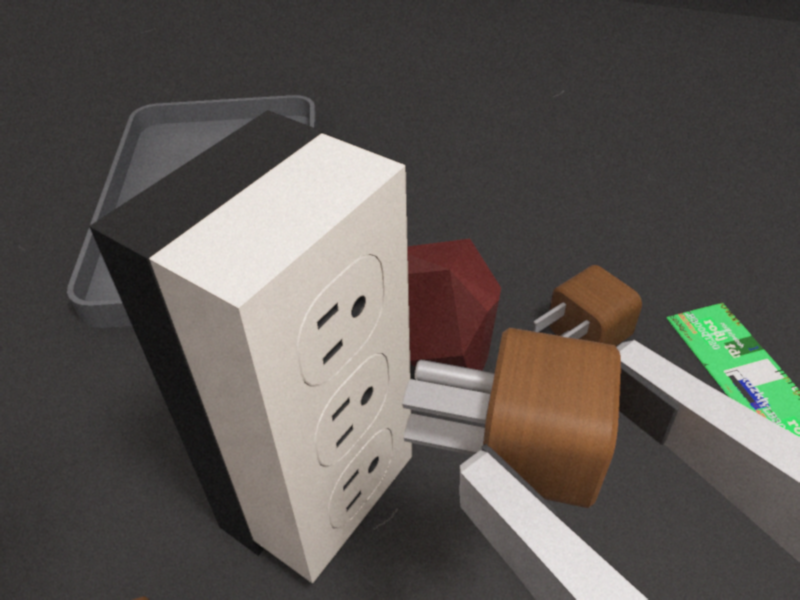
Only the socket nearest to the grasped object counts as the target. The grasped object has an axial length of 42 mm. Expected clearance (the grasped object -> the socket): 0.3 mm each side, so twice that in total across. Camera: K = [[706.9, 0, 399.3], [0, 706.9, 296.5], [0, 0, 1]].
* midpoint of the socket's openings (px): (343, 321)
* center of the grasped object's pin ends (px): (410, 391)
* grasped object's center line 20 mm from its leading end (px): (502, 408)
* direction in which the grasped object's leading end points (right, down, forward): [-0.97, -0.16, 0.18]
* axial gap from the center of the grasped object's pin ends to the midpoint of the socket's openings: 26 mm
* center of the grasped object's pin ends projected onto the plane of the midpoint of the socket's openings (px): (319, 341)
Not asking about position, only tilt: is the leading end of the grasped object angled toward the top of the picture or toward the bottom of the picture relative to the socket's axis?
down
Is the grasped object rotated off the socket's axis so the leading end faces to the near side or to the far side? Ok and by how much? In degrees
near side, 12°
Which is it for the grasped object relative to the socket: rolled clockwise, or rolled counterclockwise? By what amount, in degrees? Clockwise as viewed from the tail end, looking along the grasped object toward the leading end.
counterclockwise, 2°
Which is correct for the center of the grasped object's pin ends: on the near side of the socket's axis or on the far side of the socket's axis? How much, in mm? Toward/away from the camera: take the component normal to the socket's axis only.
near side, 6 mm
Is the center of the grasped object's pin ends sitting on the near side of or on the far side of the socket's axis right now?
near side
